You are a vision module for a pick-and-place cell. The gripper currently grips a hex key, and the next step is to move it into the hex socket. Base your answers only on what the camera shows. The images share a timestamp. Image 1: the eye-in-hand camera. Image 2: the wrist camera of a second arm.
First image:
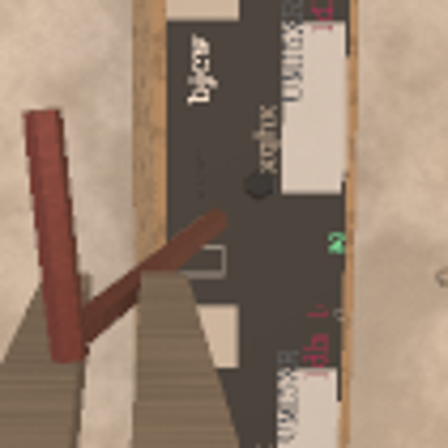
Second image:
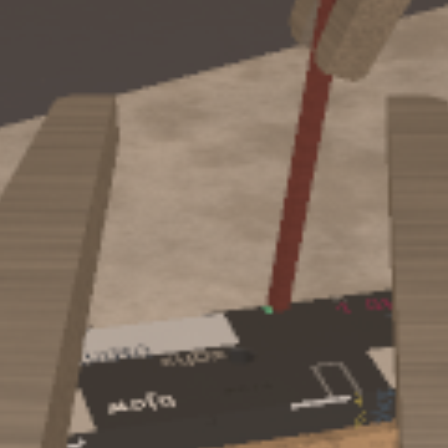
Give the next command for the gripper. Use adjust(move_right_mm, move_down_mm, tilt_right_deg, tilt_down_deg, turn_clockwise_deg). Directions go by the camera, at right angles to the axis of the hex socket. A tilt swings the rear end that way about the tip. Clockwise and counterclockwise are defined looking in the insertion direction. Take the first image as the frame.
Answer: adjust(7.9, -3.5, 14, -1, 6)
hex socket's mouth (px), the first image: (260, 185)
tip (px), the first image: (216, 220)
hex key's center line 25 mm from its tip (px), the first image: (176, 251)
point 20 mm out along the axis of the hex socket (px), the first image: (267, 204)
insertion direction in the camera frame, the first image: [-0.02, -0.19, 0.98]
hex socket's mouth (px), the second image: (240, 355)
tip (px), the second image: (278, 304)
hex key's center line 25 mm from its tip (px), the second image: (299, 186)
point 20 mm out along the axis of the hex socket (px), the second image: (244, 252)
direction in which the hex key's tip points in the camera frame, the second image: [-0.17, 0.81, 0.57]
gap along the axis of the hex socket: 14.2 mm
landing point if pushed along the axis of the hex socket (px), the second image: (274, 377)
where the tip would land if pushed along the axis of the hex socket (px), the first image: (214, 206)
